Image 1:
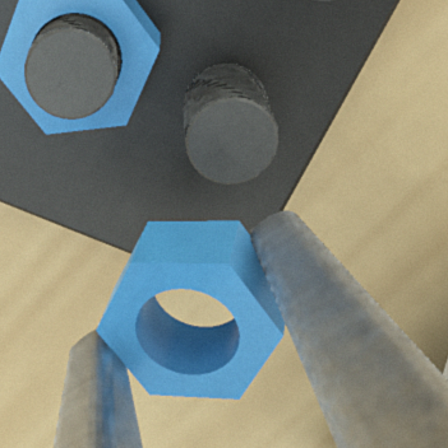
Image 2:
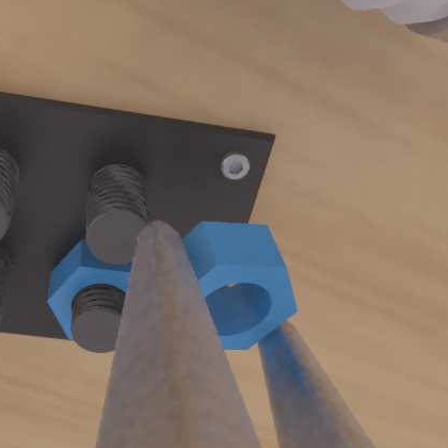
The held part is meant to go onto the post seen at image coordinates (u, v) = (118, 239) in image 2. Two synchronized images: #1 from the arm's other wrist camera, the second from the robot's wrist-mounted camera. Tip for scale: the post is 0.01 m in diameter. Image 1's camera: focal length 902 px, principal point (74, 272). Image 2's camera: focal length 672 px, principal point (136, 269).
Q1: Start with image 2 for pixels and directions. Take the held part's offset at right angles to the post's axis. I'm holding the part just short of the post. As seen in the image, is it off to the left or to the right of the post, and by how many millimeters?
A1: To the right, 13.7 mm
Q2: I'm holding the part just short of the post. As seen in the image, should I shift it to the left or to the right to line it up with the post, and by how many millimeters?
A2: To the left, 13.7 mm
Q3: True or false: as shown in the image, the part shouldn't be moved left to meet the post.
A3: False
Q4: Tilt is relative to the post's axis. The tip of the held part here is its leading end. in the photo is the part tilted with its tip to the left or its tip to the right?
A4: left
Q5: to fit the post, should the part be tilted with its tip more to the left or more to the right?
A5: right
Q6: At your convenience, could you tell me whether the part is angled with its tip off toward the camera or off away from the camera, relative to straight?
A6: Toward
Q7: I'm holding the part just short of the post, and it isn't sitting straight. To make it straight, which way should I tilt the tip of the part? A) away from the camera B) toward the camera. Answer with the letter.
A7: A
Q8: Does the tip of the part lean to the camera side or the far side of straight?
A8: It leans to the camera side, by 10°.
